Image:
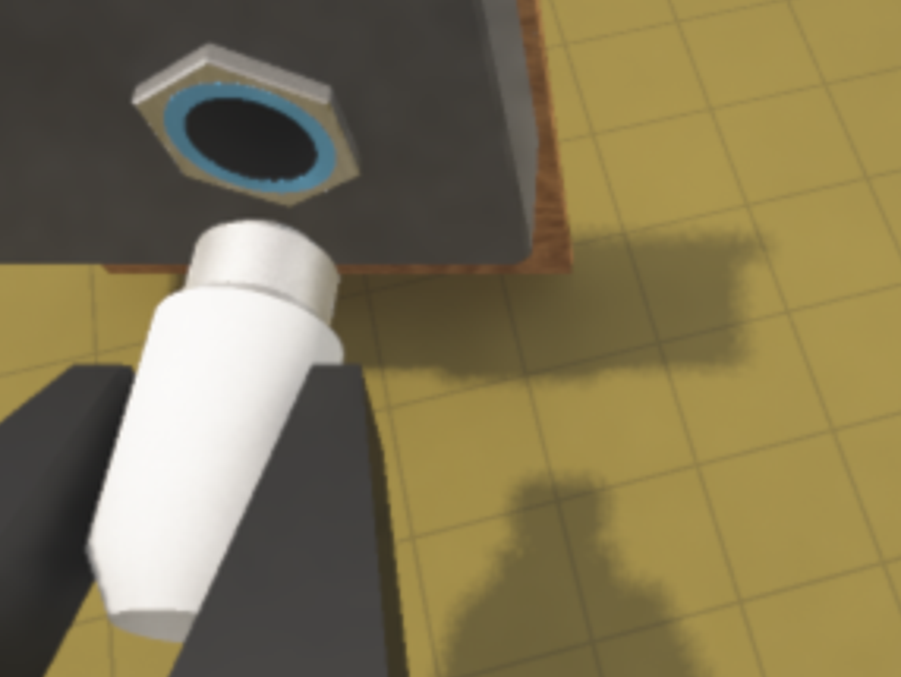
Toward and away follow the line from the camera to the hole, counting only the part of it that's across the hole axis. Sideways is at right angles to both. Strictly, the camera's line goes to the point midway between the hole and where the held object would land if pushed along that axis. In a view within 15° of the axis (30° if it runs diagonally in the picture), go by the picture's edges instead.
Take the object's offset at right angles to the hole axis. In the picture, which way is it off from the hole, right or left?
right

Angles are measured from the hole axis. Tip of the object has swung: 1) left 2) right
2

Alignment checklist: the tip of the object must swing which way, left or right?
left

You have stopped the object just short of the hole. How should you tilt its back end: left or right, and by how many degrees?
Right, 2°

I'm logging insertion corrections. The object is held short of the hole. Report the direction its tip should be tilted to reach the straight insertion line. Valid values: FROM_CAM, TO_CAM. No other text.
TO_CAM

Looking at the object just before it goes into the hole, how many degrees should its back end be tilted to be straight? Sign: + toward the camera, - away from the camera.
-3°

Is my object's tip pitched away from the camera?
Yes.

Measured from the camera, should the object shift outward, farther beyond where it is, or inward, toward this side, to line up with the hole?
Outward

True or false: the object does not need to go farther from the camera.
False
